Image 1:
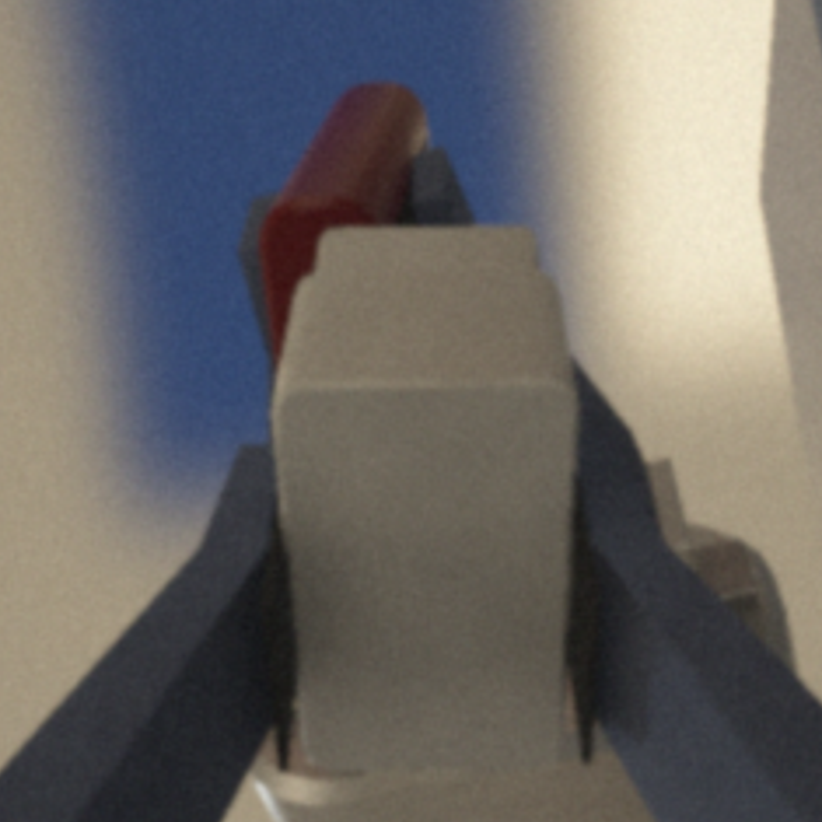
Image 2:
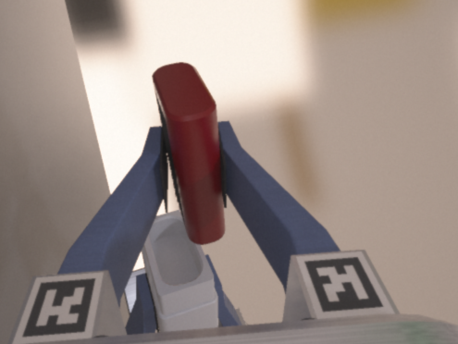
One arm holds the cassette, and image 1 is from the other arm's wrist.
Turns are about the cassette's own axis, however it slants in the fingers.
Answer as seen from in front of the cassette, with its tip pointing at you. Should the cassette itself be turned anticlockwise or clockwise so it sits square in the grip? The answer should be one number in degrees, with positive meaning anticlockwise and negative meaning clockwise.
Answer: 12
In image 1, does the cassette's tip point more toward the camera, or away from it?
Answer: toward
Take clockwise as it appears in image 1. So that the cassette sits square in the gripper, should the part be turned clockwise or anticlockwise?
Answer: anticlockwise
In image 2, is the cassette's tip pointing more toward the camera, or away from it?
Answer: away
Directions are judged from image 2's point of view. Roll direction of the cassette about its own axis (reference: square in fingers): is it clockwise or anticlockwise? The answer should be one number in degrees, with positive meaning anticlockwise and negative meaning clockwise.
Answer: 12
